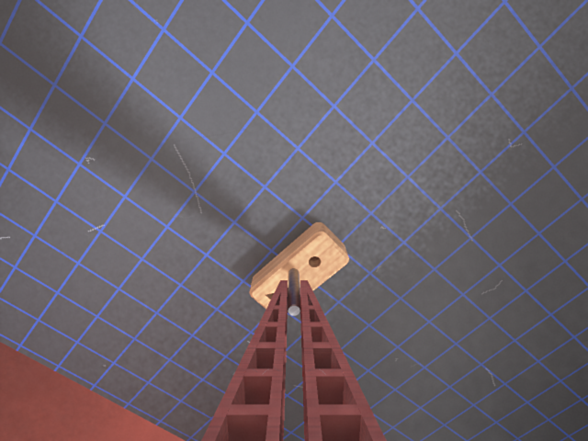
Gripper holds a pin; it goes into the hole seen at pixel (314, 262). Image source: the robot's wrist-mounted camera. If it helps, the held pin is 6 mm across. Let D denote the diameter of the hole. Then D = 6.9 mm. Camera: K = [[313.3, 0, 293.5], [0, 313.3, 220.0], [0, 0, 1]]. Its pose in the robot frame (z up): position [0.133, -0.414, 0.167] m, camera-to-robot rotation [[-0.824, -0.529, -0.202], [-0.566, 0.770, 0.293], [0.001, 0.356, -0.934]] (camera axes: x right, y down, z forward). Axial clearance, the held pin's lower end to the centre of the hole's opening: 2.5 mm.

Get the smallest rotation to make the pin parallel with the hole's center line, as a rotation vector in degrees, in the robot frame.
[-1, 0, 0]
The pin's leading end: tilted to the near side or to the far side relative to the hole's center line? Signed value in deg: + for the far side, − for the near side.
0.5
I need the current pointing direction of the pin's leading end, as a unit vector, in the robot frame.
[0.00, 0.01, -1.00]
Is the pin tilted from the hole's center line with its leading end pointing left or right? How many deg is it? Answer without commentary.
0.3° left
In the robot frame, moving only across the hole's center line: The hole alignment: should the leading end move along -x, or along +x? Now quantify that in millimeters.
6.5 mm -x
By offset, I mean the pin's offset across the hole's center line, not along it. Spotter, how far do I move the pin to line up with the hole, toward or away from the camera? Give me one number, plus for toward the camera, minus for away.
+4.5 mm
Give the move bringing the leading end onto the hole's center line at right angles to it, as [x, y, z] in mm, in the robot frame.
[-6.5, -10.9, 0.0]
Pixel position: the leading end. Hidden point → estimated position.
[293, 272]
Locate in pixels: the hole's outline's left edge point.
[308, 262]
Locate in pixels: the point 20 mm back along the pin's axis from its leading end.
[293, 293]
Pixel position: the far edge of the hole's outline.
[315, 267]
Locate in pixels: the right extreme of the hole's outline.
[321, 261]
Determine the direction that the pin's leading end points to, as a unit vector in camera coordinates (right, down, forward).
[-0.01, -0.35, 0.94]
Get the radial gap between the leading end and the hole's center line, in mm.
12.7
